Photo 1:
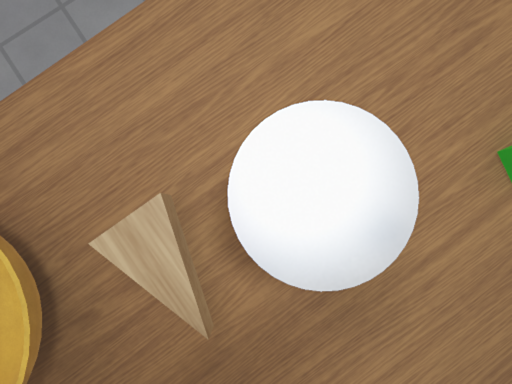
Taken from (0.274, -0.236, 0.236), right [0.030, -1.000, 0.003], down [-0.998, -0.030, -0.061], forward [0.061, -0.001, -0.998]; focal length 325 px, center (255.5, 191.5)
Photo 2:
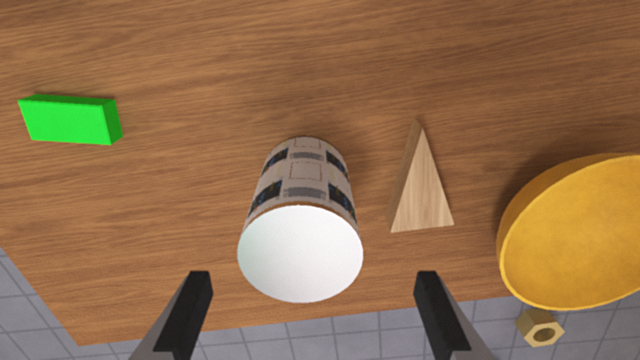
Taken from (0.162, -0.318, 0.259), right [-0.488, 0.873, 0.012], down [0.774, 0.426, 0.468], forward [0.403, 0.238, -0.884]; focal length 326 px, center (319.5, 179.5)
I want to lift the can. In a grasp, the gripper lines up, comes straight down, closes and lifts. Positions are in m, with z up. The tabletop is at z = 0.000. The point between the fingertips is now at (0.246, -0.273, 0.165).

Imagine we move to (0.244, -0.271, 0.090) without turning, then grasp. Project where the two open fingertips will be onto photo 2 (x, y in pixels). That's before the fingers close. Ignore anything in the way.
(251, 186) and (384, 187)

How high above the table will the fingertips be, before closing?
0.090 m

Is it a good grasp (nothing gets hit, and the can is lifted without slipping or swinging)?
No

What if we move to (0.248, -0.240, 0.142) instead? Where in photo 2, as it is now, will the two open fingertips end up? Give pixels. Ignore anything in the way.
(289, 273) and (453, 274)

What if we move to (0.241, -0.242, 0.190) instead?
(283, 358) and (515, 358)

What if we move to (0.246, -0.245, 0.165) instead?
(276, 306) and (468, 306)

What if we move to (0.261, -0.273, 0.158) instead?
(203, 293) and (388, 293)

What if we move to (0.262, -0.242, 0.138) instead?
(273, 285) and (428, 285)

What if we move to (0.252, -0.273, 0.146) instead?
(219, 259) and (395, 259)

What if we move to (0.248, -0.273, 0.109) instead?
(239, 208) and (384, 208)

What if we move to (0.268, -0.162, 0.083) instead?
(380, 271) and (489, 271)
